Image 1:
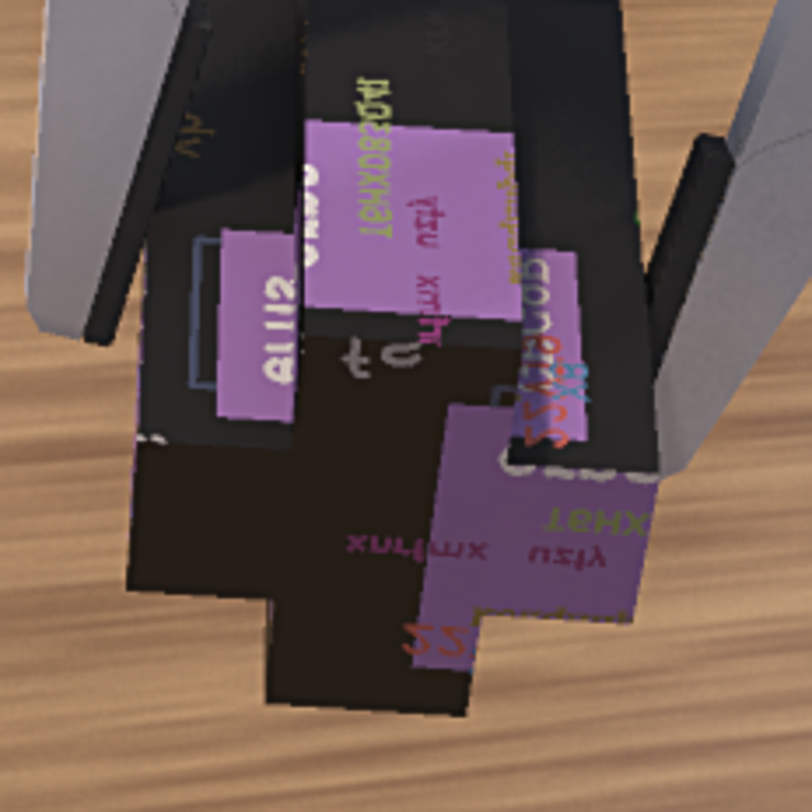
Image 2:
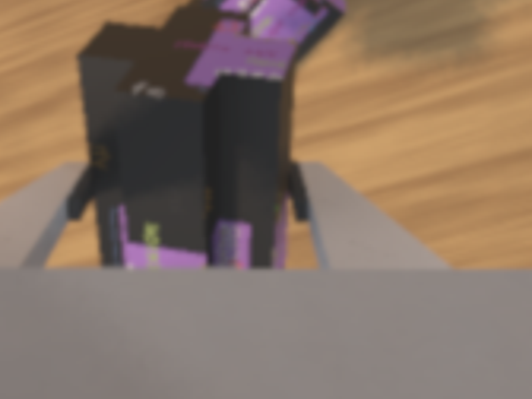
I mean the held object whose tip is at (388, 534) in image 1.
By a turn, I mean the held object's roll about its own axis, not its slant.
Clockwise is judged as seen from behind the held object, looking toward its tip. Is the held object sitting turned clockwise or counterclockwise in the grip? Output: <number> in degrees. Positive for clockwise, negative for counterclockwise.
13
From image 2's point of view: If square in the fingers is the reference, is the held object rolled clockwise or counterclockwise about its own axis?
Clockwise
